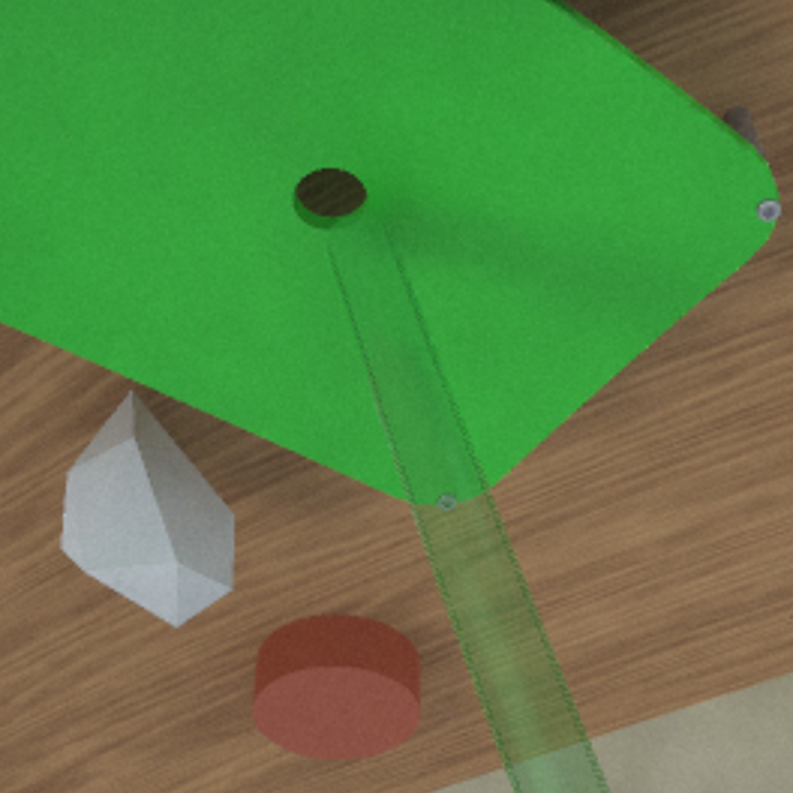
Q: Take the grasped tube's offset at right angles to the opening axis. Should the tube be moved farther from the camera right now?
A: No
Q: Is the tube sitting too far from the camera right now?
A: Yes
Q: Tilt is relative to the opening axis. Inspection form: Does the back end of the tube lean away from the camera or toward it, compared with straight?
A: The back end leans 8° away from the camera.
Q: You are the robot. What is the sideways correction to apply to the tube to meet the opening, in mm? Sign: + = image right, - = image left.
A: -4.9 mm
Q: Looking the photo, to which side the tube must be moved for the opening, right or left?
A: Left
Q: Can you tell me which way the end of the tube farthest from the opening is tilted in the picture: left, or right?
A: Right
